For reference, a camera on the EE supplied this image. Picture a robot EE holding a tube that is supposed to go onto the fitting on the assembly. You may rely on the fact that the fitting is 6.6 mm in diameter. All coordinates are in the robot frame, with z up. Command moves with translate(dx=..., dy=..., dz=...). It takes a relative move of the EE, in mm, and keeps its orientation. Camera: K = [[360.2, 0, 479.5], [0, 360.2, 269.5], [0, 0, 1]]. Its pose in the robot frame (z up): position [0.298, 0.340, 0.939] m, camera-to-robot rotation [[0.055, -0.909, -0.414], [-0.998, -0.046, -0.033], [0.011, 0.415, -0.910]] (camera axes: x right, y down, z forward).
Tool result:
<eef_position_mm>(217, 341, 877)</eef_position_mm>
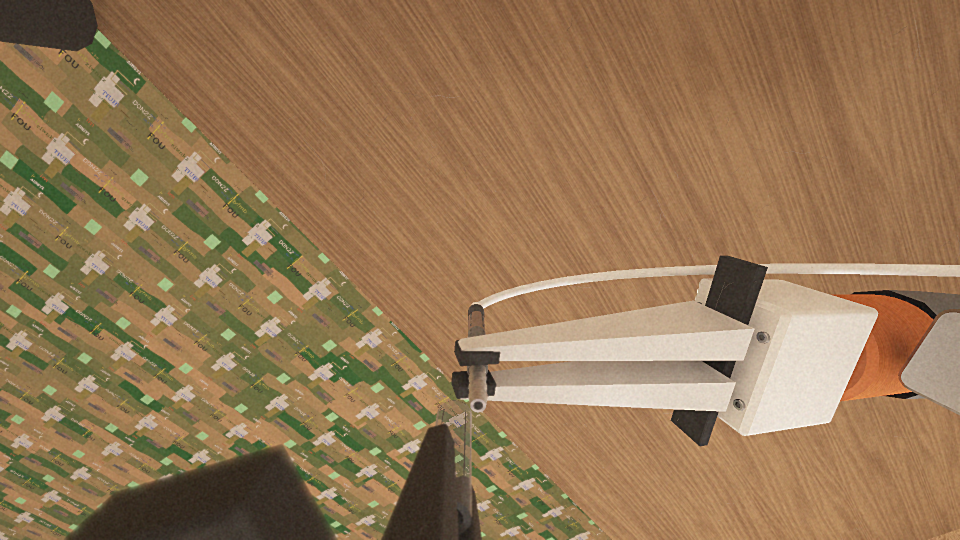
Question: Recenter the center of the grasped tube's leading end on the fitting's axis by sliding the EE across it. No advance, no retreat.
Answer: translate(dx=-4, dy=-7, dz=1)
